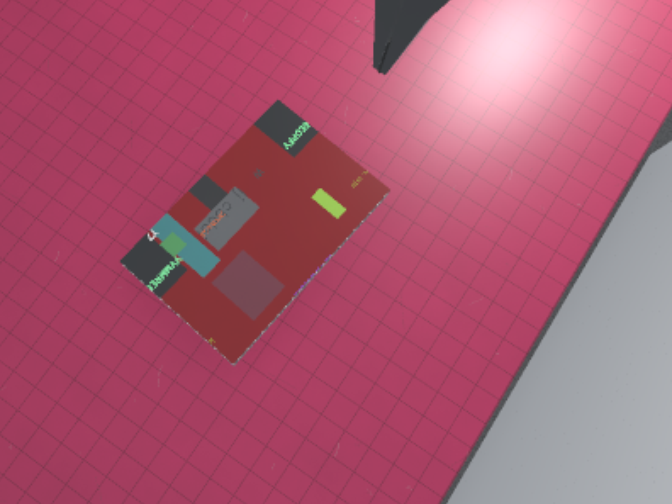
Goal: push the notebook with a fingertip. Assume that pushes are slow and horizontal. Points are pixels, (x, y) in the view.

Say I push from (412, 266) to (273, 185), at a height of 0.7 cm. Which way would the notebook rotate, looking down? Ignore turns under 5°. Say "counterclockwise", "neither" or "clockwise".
counterclockwise
